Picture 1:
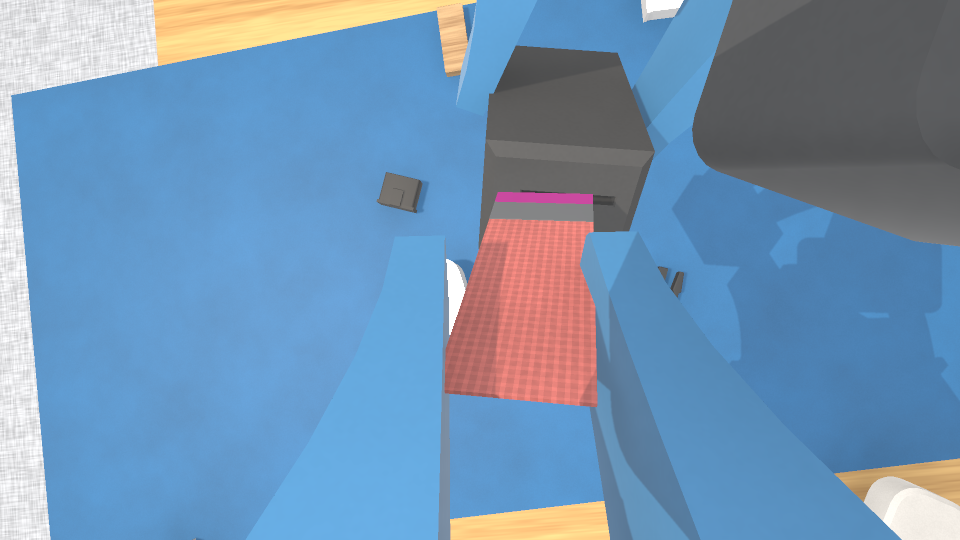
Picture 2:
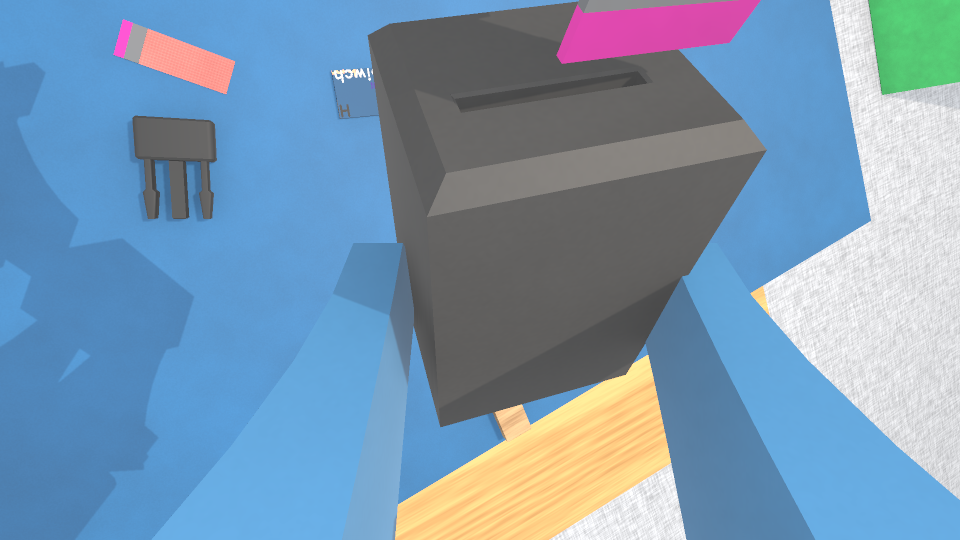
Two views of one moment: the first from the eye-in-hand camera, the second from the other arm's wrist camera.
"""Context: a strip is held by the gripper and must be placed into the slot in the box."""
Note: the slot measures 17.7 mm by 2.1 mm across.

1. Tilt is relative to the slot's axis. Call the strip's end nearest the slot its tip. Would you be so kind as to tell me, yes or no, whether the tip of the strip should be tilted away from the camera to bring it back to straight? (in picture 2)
No
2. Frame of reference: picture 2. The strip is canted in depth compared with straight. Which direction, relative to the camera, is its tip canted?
Away from the camera
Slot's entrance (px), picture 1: [567, 198]
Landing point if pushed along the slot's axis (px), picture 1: [543, 177]
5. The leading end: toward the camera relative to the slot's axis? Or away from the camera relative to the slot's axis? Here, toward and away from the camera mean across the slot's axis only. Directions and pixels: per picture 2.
Toward
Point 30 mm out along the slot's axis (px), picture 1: [583, 318]
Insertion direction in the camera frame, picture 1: [0.05, -0.69, 0.72]
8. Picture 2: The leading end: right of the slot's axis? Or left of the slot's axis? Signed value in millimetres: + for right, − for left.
6.7
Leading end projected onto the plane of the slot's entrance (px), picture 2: [629, 108]
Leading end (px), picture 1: [544, 195]
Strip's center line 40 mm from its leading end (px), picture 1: [520, 346]
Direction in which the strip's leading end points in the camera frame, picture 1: [0.17, -0.54, 0.82]
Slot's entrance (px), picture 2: [554, 88]
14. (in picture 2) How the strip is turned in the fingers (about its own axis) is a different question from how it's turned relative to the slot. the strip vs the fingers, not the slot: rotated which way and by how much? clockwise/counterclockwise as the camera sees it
counterclockwise, 3°
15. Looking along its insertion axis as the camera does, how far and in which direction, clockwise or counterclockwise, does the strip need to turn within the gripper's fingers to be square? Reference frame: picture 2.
It needs to turn 3° clockwise in the fingers.
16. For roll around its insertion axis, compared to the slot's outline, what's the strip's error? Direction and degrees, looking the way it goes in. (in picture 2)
Counterclockwise 7°
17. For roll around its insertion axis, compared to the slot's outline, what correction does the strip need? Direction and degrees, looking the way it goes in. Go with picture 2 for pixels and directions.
Clockwise 7°
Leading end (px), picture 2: [649, 48]
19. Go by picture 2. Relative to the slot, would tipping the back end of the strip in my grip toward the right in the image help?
No
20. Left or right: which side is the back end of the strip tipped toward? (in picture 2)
Right
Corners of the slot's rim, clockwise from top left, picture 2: [454, 95], [638, 68], [649, 81], [461, 110]
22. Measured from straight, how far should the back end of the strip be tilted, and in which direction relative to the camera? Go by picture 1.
11°, away from the camera
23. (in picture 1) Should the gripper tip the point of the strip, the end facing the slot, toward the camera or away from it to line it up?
Toward the camera
